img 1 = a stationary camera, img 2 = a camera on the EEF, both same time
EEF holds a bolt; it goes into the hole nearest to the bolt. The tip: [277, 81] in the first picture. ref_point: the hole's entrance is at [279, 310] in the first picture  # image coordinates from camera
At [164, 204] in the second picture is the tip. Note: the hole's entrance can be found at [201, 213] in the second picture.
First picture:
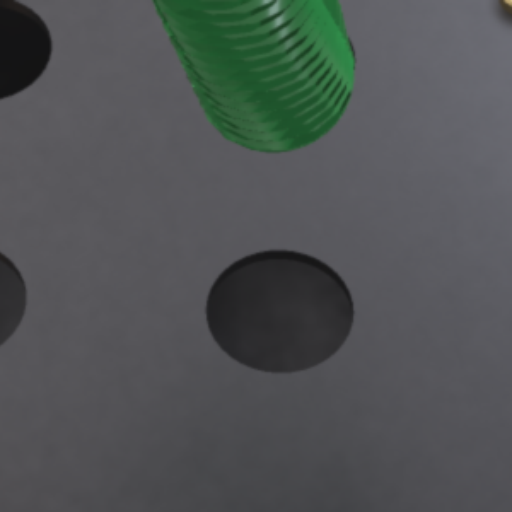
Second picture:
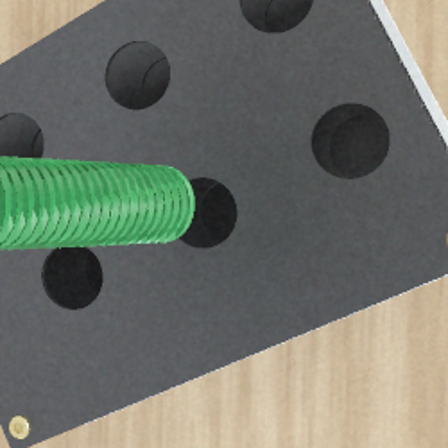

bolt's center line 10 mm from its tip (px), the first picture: [262, 40]
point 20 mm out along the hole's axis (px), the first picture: [283, 204]
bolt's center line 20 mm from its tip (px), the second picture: [98, 203]
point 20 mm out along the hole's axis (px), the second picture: [176, 213]
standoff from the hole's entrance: 36.0 mm
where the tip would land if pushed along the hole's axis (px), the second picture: [212, 203]
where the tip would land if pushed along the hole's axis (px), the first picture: [272, 287]
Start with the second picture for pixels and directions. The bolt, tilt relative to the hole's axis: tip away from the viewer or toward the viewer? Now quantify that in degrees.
20 deg toward
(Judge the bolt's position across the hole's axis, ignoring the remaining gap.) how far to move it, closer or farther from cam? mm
farther, 2.5 mm
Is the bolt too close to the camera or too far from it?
Too close
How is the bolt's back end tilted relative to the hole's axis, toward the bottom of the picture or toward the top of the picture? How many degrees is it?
1 deg up
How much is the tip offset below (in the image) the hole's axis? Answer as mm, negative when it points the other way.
-2.1
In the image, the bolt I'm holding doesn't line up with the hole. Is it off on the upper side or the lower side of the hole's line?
upper
